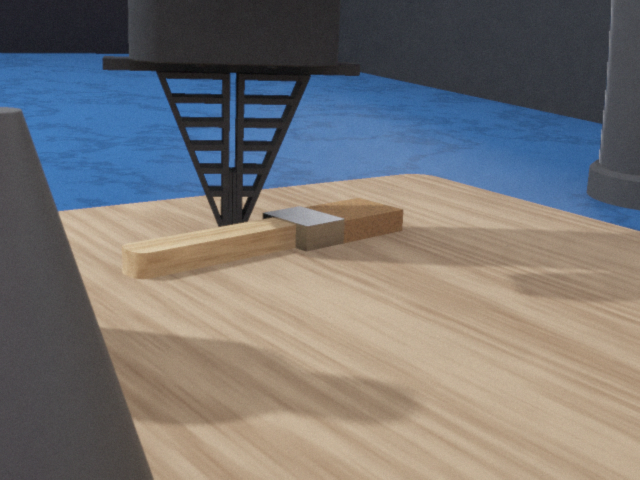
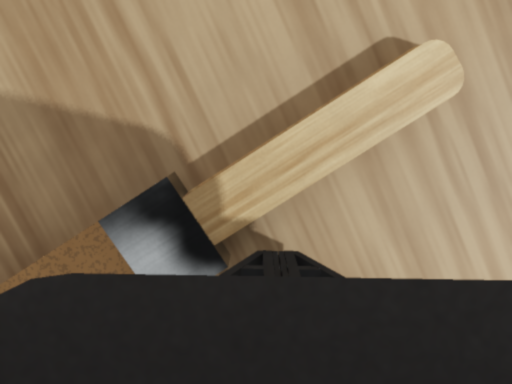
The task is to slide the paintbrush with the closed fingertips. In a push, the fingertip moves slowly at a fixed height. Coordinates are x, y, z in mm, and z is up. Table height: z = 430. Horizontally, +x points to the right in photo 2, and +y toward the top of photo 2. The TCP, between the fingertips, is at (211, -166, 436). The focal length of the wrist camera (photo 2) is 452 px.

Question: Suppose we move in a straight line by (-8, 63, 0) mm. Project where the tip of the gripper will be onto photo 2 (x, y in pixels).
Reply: (251, 75)

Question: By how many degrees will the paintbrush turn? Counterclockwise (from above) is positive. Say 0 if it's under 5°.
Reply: 31
